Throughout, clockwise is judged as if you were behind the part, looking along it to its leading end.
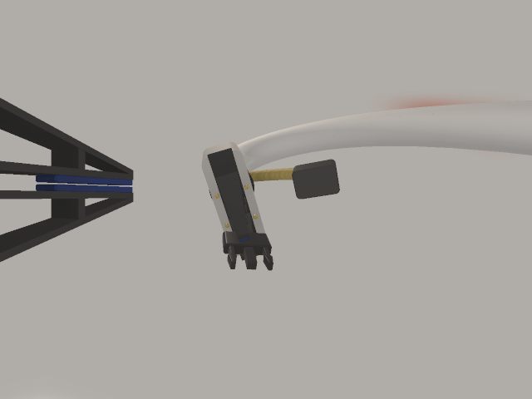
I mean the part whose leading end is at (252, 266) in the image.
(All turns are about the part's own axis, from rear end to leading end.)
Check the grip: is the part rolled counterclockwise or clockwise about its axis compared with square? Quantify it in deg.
counterclockwise, 23 deg
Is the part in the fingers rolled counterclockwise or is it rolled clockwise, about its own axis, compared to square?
counterclockwise
